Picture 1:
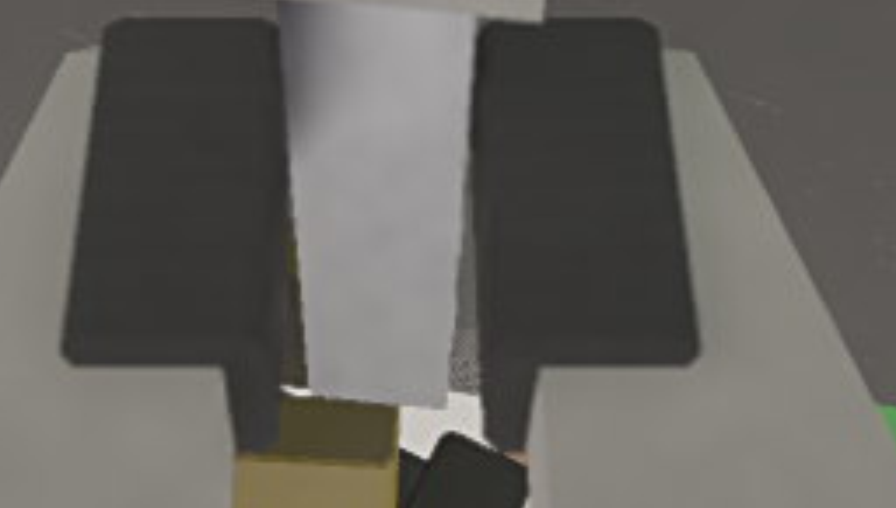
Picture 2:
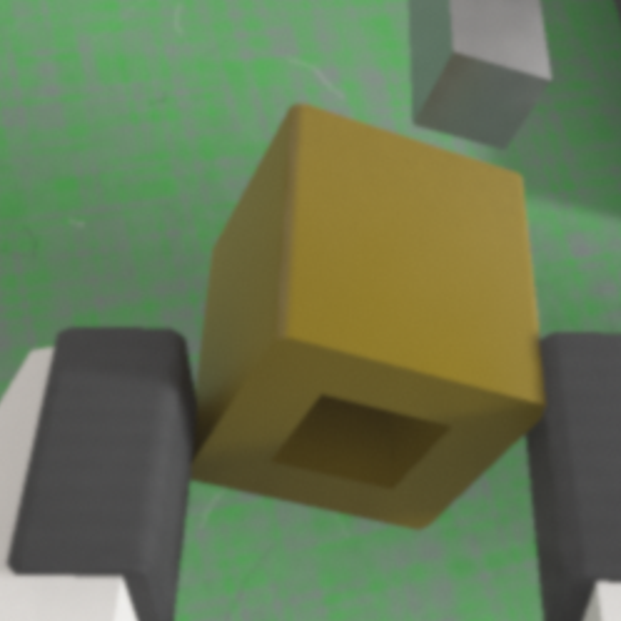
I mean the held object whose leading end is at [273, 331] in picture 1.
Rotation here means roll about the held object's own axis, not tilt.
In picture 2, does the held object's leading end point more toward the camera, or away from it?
Away
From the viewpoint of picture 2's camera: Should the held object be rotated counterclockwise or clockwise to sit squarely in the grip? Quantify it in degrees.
Counterclockwise, 24°
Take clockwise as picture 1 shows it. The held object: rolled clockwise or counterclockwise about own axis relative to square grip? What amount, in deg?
Counterclockwise, 24°
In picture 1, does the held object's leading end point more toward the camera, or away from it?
Toward
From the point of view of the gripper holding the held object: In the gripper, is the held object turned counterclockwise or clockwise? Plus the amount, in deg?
Clockwise, 24°
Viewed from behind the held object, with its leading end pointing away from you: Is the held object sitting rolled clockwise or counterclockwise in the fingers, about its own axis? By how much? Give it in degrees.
Clockwise, 24°
